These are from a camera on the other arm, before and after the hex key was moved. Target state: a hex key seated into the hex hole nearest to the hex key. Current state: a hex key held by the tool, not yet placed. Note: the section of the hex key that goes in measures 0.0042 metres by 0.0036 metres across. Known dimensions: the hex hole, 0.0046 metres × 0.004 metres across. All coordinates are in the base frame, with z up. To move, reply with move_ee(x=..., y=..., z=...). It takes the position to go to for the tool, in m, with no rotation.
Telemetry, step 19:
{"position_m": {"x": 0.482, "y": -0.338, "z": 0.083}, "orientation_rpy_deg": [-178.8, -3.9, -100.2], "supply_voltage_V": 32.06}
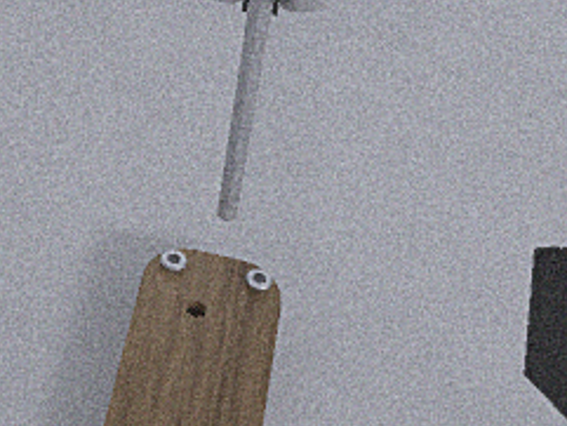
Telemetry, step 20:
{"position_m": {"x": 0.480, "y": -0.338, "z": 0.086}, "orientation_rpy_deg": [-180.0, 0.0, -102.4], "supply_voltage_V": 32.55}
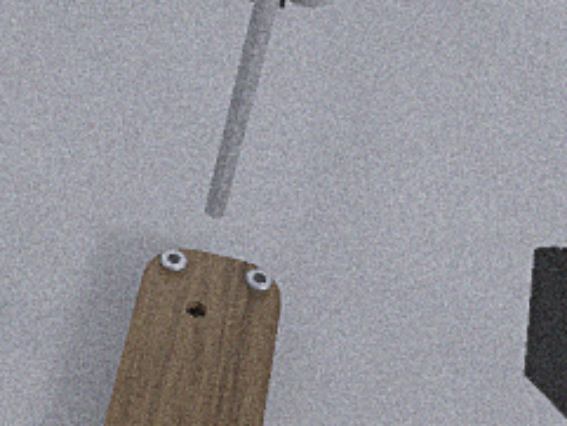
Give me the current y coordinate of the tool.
-0.338 m
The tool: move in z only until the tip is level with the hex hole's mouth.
move_ee(x=0.480, y=-0.338, z=0.056)
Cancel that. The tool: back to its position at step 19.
move_ee(x=0.482, y=-0.338, z=0.083)
